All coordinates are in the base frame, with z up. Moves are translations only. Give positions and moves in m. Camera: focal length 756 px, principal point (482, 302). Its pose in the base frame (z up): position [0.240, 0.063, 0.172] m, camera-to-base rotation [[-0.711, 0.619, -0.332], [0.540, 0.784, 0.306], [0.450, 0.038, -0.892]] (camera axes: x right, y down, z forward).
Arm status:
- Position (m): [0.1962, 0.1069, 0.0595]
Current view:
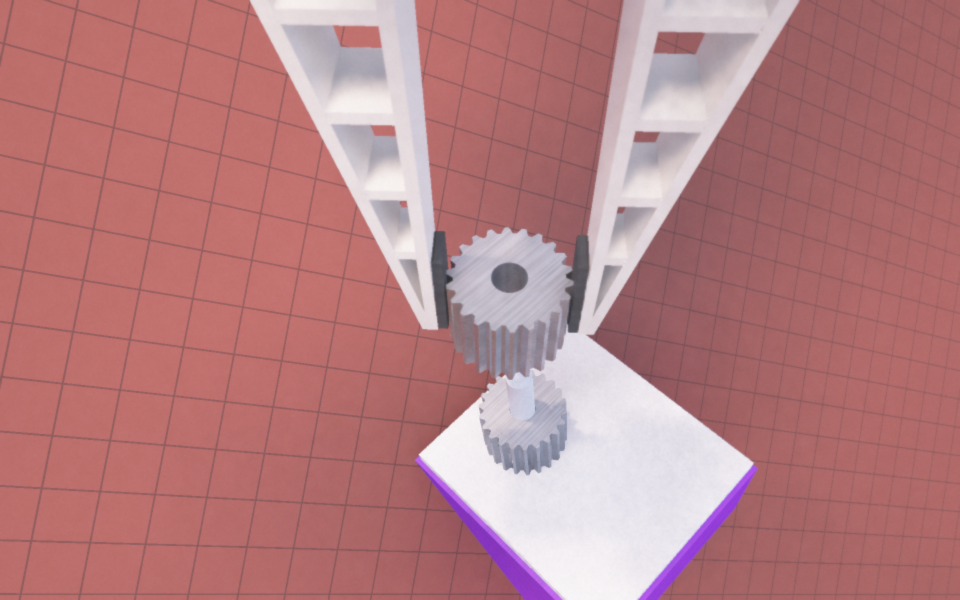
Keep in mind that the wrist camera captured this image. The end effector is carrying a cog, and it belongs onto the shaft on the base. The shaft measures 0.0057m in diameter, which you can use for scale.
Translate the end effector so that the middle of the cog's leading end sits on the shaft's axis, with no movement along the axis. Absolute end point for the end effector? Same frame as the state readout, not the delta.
[0.1919, 0.1045, 0.0569]
